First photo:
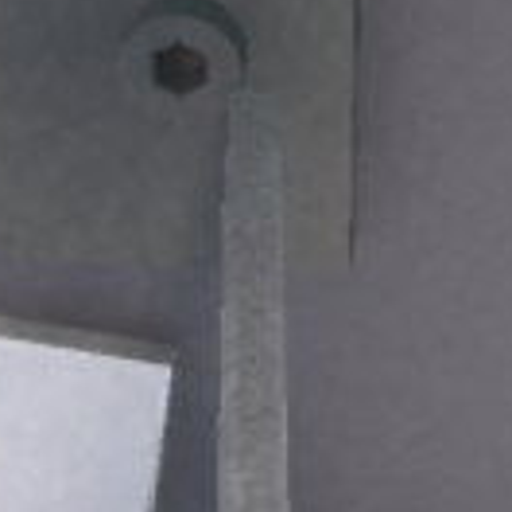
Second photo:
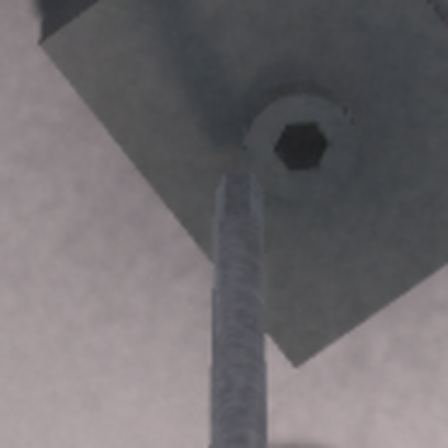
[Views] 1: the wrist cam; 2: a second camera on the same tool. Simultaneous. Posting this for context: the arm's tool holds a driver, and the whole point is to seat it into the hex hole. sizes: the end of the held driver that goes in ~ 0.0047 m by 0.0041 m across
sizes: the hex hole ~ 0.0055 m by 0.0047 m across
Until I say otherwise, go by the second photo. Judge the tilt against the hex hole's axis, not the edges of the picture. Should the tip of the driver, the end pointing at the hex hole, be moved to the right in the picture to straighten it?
No

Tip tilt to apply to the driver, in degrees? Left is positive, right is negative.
+5°

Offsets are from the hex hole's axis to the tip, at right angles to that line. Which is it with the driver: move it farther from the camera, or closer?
Move it closer to the camera, 1.6 mm.

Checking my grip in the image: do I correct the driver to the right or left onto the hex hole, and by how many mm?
Right, 6.8 mm

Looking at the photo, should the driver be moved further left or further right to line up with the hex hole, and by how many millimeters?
Further right, 6.8 mm

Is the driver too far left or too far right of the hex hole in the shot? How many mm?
Left, 6.8 mm

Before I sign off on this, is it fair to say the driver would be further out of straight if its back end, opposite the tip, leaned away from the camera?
Yes
